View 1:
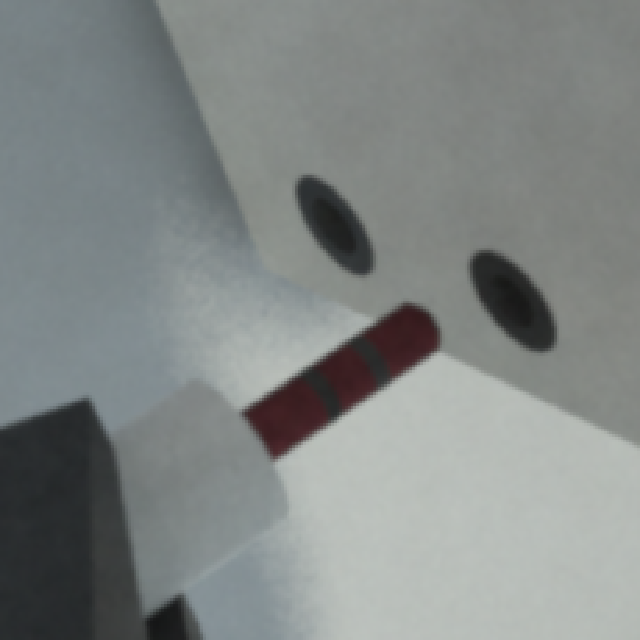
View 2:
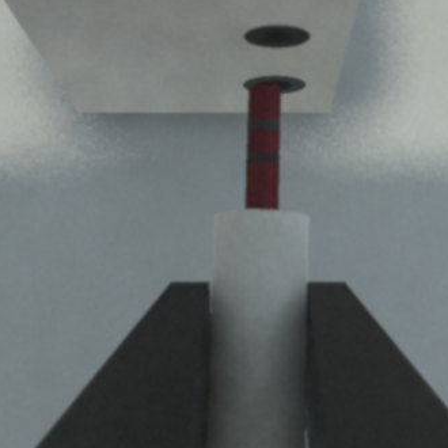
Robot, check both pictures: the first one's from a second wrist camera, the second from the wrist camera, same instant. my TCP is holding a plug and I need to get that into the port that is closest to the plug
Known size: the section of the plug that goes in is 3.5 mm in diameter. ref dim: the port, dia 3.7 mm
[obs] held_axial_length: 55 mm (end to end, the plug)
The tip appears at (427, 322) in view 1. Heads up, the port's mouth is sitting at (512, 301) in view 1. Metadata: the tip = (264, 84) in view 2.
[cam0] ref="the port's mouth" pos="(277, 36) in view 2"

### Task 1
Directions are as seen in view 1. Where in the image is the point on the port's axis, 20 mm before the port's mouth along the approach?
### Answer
(248, 494)
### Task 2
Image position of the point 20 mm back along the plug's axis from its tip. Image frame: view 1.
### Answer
(150, 508)
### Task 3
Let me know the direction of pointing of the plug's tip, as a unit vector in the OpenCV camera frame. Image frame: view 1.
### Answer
[0.82, -0.53, 0.23]
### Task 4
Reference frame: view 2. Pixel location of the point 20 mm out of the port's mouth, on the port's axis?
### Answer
(278, 223)
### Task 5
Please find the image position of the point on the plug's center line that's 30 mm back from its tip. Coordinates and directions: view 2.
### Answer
(257, 381)
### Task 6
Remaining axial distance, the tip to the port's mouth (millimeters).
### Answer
5.0 mm
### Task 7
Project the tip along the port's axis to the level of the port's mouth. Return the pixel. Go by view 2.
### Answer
(264, 41)
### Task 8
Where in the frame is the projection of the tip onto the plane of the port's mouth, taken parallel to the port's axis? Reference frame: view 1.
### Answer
(490, 276)
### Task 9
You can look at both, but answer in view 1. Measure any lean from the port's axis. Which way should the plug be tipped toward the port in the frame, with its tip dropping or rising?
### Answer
rising
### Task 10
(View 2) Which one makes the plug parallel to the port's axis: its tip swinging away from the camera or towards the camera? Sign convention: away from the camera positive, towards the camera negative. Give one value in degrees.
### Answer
+1.3
